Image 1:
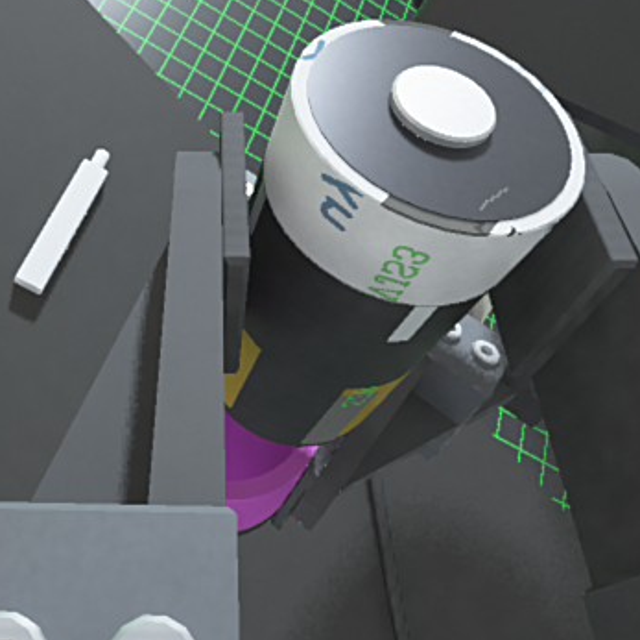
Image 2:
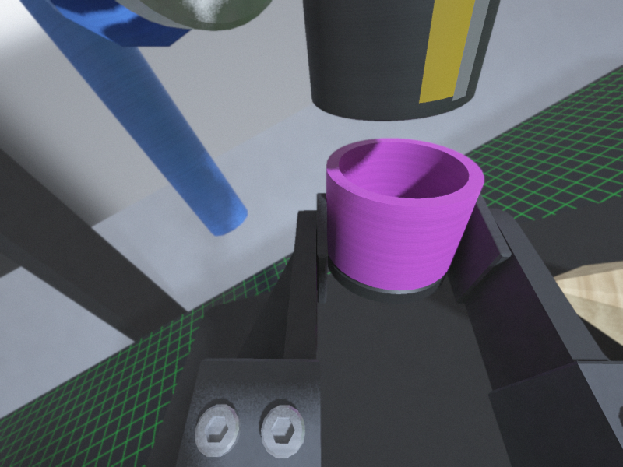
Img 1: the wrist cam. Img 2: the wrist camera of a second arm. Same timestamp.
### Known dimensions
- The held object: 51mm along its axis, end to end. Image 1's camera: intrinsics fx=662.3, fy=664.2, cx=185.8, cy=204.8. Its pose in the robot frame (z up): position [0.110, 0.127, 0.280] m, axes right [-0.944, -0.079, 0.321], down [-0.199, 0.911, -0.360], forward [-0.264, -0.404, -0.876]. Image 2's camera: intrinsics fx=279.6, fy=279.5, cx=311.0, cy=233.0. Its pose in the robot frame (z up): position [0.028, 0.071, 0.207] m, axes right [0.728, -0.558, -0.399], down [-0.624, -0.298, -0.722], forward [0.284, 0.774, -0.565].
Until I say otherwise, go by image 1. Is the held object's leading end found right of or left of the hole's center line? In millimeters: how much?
7.1 mm right
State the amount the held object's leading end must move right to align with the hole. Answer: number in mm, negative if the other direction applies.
-7.1
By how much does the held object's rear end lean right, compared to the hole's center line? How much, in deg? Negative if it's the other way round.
5
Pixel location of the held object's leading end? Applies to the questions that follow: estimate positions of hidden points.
(288,357)
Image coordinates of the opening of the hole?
(227,395)
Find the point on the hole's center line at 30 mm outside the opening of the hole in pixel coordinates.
(249,304)
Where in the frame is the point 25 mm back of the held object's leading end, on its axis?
(344,265)
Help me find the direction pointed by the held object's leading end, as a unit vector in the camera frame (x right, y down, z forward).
[-0.14, 0.61, 0.78]
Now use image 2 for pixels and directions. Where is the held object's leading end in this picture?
(388,92)
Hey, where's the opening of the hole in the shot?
(400,165)
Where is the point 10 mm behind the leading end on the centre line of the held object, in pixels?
(394,18)
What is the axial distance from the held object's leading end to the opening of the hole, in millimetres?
15.5
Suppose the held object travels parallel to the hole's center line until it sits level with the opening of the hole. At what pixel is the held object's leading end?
(376,175)
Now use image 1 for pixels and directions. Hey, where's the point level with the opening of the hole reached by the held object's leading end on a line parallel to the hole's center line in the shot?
(272,398)
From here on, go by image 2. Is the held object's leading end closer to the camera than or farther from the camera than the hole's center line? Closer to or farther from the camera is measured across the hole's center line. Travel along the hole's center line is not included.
Closer
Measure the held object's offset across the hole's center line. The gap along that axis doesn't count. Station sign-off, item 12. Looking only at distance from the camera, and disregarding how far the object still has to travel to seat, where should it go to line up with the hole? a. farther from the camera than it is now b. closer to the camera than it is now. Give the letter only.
a
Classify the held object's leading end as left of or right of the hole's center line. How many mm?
4.5 mm left
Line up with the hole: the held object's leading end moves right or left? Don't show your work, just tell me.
Right
